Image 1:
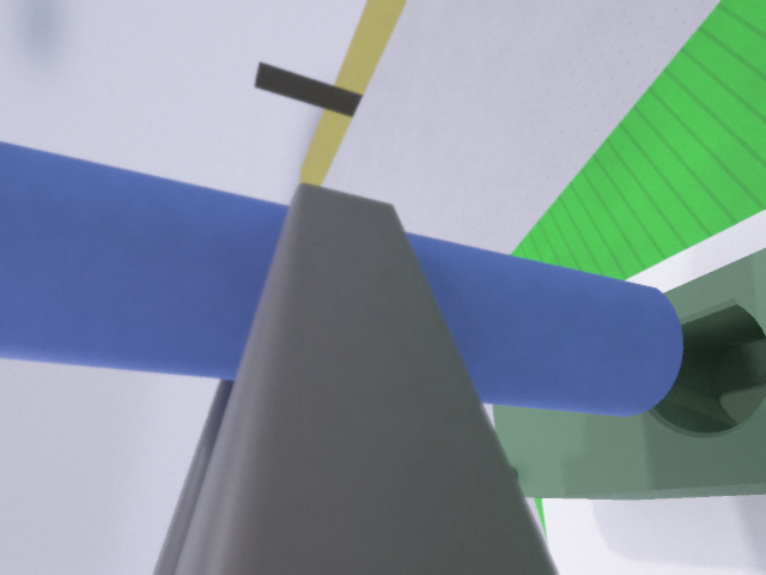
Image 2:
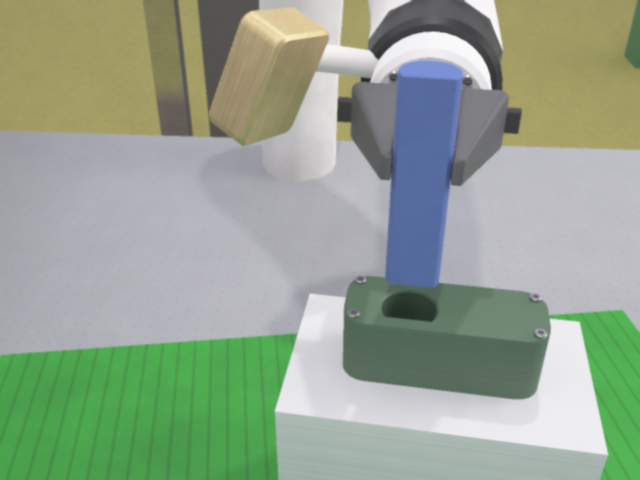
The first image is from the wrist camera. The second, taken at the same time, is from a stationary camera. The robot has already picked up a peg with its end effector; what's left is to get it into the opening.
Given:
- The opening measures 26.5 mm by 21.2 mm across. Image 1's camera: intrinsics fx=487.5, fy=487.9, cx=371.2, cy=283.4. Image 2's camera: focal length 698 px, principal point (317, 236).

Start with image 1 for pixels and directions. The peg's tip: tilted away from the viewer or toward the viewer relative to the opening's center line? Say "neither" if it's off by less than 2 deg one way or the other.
neither
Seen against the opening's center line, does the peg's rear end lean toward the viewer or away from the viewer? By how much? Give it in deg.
0 deg
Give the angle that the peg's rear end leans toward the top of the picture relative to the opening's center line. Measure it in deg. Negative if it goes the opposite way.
0
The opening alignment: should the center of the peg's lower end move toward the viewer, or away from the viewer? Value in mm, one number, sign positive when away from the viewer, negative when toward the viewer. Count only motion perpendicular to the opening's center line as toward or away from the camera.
0
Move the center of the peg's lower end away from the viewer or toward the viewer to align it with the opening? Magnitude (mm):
0 mm
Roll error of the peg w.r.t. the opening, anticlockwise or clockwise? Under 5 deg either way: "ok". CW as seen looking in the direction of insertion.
ok
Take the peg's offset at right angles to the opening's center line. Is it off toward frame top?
Yes
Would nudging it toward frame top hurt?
Yes
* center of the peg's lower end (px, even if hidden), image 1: (619, 345)
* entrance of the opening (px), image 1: (692, 361)
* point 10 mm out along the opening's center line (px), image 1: (654, 355)
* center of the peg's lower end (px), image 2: (412, 277)
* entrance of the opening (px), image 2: (409, 307)
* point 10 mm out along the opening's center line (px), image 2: (410, 290)
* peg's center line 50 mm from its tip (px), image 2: (420, 181)
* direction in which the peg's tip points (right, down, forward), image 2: [0.00, 0.84, 0.54]
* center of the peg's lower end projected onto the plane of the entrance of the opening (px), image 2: (409, 308)
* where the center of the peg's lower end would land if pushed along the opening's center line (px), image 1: (691, 357)
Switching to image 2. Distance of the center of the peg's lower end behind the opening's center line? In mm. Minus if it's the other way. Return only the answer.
-1
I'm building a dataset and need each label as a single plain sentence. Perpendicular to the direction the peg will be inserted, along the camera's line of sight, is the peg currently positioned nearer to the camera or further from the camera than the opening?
It is positioned nearer to the camera.
